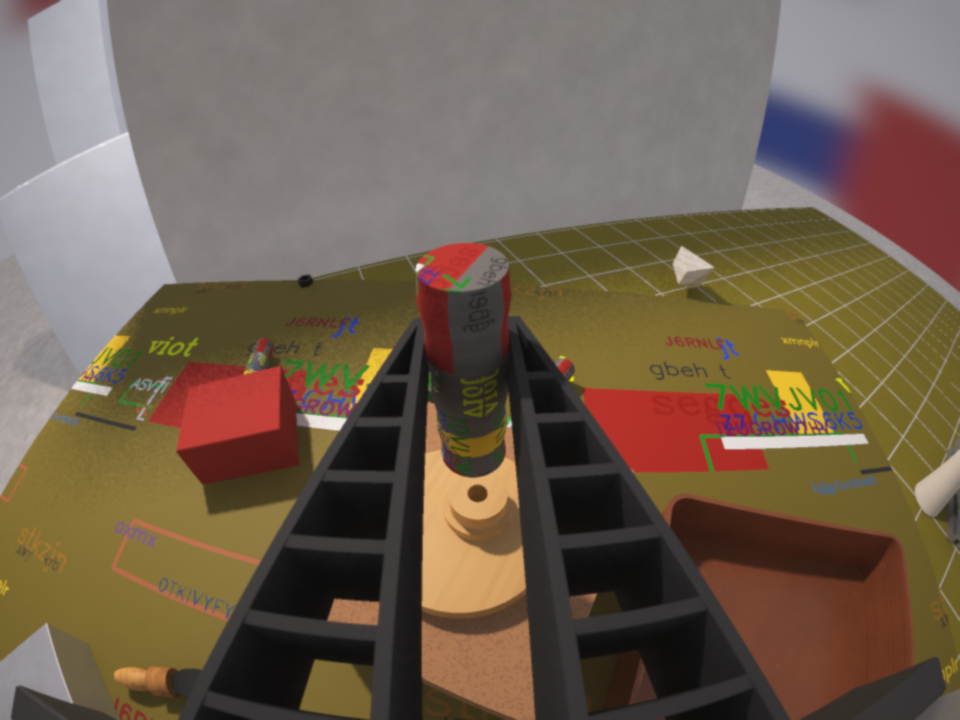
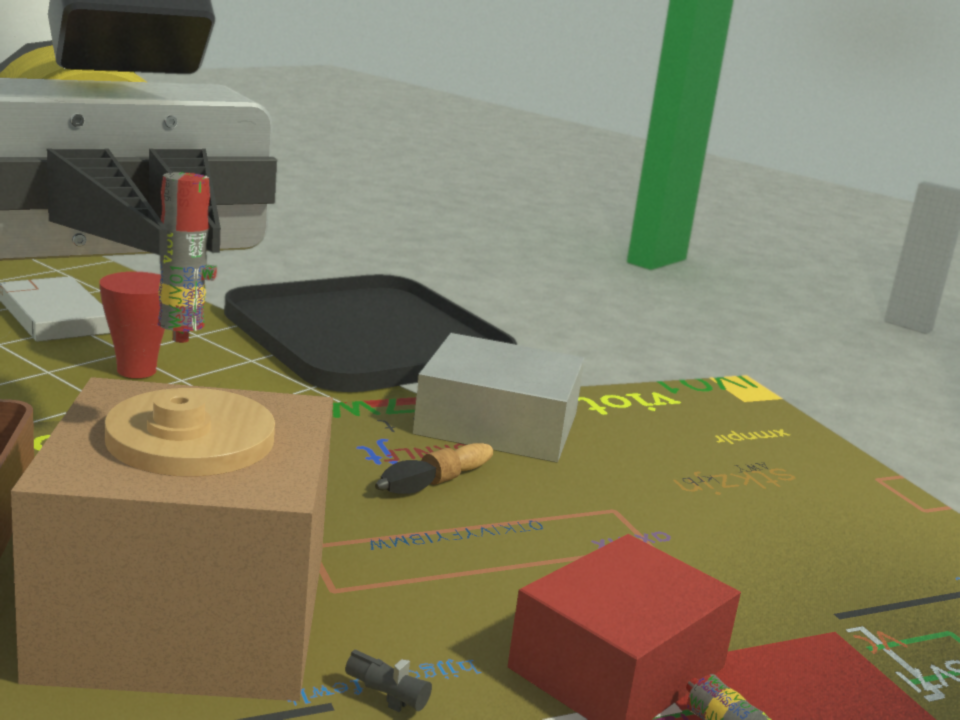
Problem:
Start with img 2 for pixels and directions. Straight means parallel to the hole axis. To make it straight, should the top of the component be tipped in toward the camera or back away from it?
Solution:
It should be tipped 3 degrees in toward the camera.
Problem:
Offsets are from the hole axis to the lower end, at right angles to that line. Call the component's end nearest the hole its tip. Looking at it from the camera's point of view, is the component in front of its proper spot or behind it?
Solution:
behind
